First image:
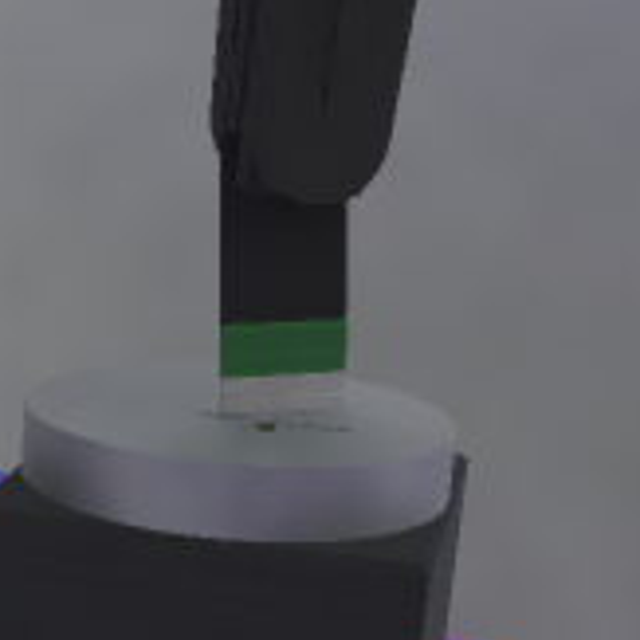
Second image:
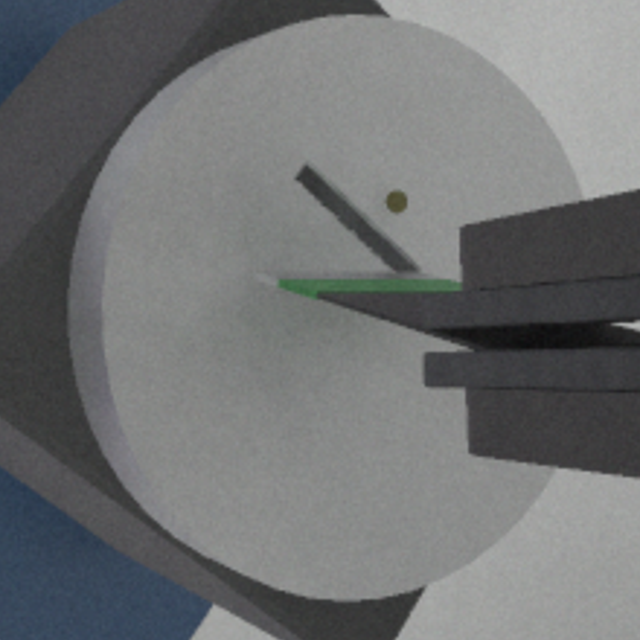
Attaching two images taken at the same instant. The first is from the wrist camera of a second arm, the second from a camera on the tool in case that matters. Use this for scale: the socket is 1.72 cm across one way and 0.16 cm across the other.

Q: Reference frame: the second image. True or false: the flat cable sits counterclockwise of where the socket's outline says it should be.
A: True.

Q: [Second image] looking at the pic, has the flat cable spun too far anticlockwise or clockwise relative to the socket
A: anticlockwise

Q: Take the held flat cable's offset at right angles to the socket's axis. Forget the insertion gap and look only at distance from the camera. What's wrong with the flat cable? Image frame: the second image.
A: Too close to the camera.

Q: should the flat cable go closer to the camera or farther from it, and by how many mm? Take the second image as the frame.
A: farther from the camera, 3 mm

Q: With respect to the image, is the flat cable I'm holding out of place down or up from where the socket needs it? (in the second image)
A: down

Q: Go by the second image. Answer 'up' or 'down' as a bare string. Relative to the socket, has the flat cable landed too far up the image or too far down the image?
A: down

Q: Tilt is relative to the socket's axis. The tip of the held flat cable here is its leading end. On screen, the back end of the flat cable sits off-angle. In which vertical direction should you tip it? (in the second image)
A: Up

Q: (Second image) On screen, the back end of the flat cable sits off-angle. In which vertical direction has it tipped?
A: Down
